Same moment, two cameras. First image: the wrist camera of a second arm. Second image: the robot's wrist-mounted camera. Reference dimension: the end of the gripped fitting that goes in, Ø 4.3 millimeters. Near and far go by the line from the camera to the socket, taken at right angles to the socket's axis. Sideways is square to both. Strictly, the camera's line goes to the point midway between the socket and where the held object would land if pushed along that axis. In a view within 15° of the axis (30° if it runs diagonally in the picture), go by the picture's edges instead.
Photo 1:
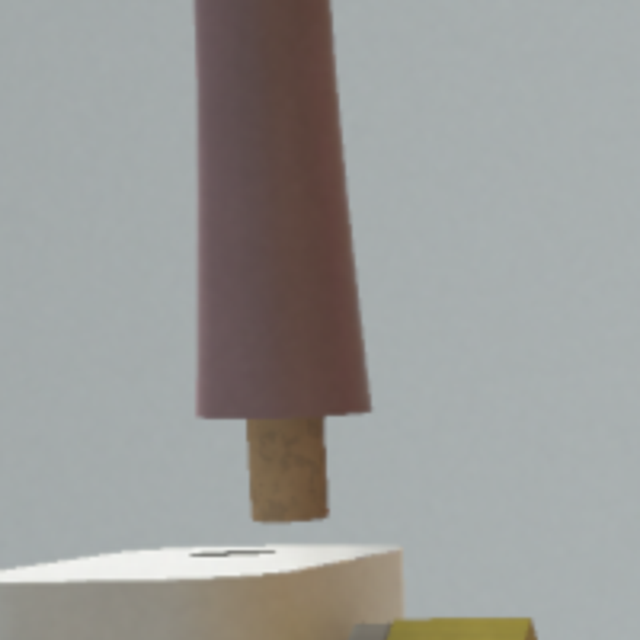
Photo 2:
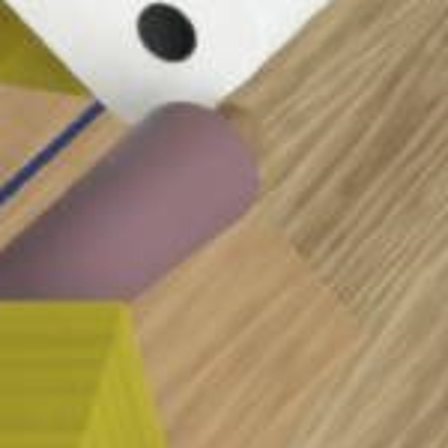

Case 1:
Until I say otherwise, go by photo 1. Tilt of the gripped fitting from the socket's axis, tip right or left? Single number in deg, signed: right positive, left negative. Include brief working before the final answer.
Tip at (290,519)
30 mm back along its center line: (263,5)
If it were straight, that would be at (270,8)
The difference has a component of 7.3 px left
At about 18.28 px/mm, that's 7.3 / 18.28 = 0.4 mm
Its rear end leans asin(0.4 / 30) = 1° that way, so its tip points right
Answer: 1
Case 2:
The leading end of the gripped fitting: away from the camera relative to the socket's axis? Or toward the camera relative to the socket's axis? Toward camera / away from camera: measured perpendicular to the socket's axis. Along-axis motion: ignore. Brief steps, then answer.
Photo 1: tip at (290,519), socket at (232,553)
Photo 2: tip at (237,129), socket at (166,32)
Let g be the gap along the axis, d the offset away from photo 1's camera, and s the offset to the right in photo 1
s ≈ 3.2 mm
In photo 1 it looks 1.9 mm out along the axis: 1.0 g + 0.06 d = 1.9
In photo 2 it looks 8.5 mm across the axis (down is positive): 0.93 d + 0.36 s = 8.5
Solving: g = 1.4 mm, d = 7.9 mm
Answer: Away
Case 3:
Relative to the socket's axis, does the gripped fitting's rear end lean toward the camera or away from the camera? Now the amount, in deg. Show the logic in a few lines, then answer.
Tip at (290,519)
30 mm back along its center line: (263,5)
If it were straight, that would be at (270,8)
The difference has a component of 3.6 px toward the camera
At about 2.43 px/mm, that's 3.6 / 2.43 = 1.5 mm
Its rear end leans asin(1.5 / 30) = 3° that way, so its tip points away from the camera
Answer: Toward, 3°
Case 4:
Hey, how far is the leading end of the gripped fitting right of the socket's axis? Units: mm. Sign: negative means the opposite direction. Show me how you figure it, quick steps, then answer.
Tip at (290,519), socket at (232,553)
Gap along the axis ≈ 1.5 mm
Pushed straight in, it lands at (291,543)
Its miss has a component of 59.1 px right
Scale that way ≈ 18.48 px/mm
Offset = 59.1 / 18.48 = 3.2 mm
Answer: 3.2
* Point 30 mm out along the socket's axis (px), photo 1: (210,13)
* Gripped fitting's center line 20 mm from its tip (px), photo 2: (93,251)
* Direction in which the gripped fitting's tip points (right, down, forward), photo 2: [0.27, -0.45, 0.85]
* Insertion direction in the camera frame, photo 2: [0.23, -0.48, 0.84]
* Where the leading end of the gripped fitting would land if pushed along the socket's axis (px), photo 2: (246,121)
